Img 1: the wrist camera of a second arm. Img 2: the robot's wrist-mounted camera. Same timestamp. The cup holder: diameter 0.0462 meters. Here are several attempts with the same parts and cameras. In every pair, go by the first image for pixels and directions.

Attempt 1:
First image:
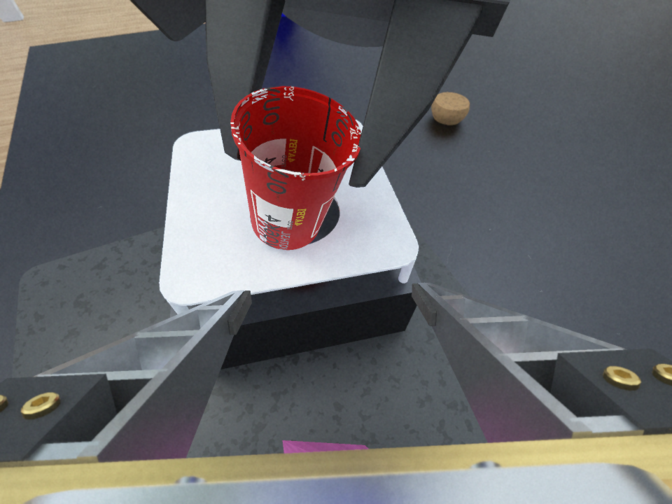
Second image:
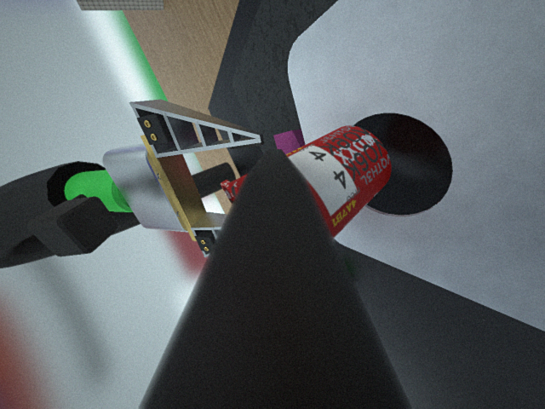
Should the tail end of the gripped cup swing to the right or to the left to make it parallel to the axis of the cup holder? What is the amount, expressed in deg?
Left, 9°

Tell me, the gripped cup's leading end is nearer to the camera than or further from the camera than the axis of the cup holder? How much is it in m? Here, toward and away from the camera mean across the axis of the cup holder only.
Nearer, 0.010 m
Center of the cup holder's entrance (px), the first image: (295, 210)
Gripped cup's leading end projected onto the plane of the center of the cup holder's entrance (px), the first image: (286, 225)
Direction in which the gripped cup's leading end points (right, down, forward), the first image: [-0.21, 0.51, 0.83]

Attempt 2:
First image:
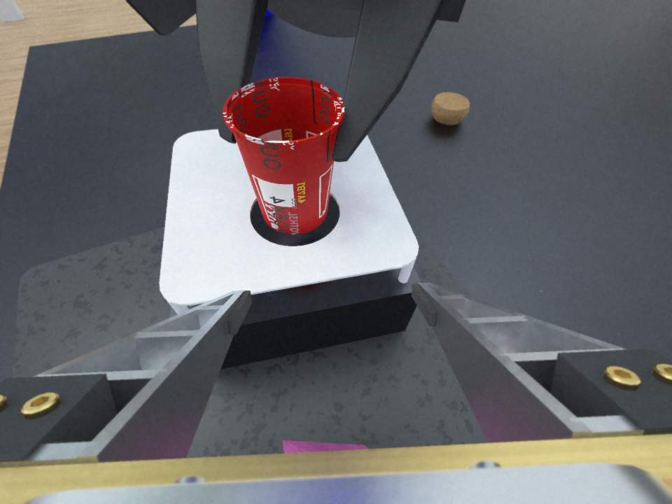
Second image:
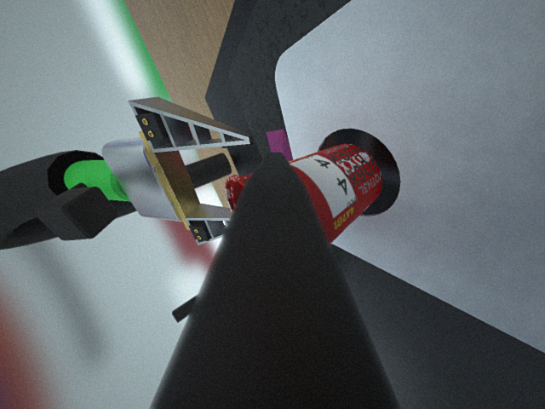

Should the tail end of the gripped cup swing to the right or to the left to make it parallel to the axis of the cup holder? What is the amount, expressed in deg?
0°

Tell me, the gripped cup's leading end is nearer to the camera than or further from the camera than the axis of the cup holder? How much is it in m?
0.000 m
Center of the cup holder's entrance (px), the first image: (295, 210)
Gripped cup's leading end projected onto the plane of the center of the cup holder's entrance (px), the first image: (295, 210)
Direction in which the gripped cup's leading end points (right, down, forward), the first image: [-0.03, 0.60, 0.80]

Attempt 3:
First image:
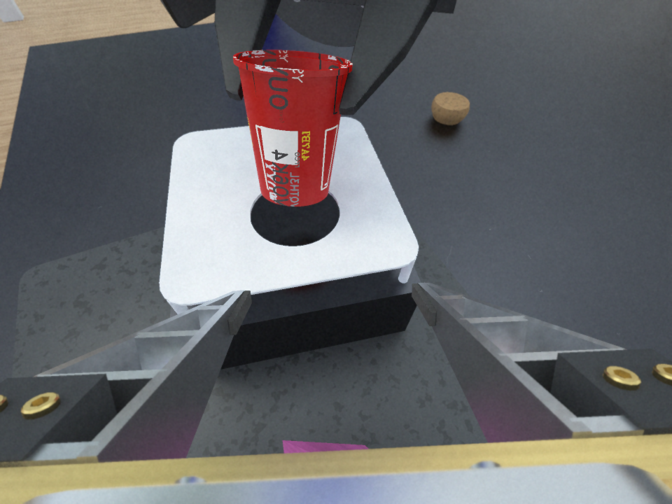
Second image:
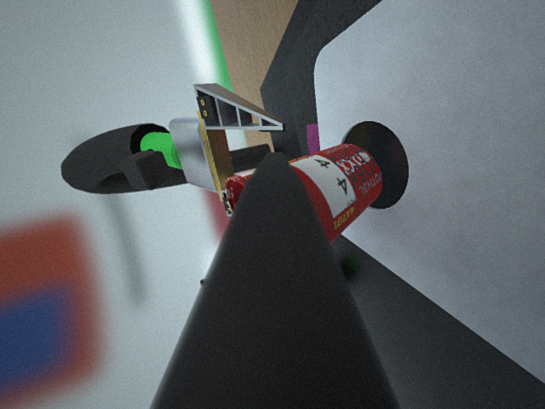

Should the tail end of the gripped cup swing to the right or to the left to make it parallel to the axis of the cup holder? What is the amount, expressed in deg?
Left, 5°

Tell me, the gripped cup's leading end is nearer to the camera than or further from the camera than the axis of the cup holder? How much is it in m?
Further, 0.002 m
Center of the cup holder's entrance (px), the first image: (295, 210)
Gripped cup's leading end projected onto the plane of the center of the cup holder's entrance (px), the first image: (296, 207)
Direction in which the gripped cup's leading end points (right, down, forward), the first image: [-0.07, 0.79, 0.61]
